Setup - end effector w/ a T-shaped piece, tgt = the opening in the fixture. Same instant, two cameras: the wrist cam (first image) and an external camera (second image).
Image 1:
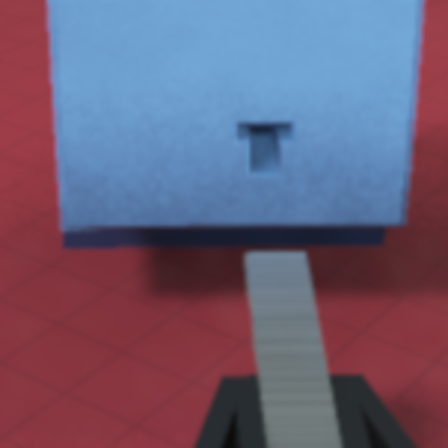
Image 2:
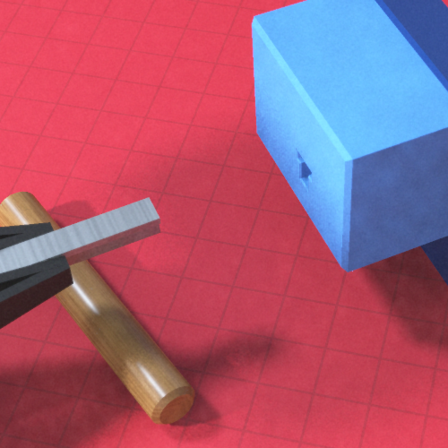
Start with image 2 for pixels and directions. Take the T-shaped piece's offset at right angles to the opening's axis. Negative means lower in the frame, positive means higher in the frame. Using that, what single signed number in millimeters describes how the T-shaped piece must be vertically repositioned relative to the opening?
-1.2 mm

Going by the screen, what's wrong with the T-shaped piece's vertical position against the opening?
It's high

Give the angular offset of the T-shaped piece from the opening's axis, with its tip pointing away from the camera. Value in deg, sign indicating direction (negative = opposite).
-1

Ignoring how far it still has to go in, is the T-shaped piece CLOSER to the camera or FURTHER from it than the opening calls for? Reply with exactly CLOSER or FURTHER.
FURTHER

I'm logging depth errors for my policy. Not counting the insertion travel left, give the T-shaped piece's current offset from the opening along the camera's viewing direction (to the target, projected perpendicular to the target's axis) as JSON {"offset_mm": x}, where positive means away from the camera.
{"offset_mm": 0.9}

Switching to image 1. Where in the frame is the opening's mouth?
(264, 149)

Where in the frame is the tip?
(274, 278)

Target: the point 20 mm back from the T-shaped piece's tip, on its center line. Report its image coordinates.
(288, 376)

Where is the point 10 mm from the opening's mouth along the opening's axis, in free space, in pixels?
(269, 179)

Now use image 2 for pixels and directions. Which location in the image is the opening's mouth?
(303, 172)

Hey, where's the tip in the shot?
(156, 217)

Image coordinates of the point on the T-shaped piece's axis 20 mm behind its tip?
(74, 247)

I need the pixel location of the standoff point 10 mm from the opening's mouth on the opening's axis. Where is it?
(265, 185)

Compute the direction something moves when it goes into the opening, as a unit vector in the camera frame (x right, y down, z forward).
[0.91, -0.33, 0.25]

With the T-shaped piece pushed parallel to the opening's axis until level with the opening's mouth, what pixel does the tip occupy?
(301, 168)

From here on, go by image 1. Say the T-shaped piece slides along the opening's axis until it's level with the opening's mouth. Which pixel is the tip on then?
(253, 148)
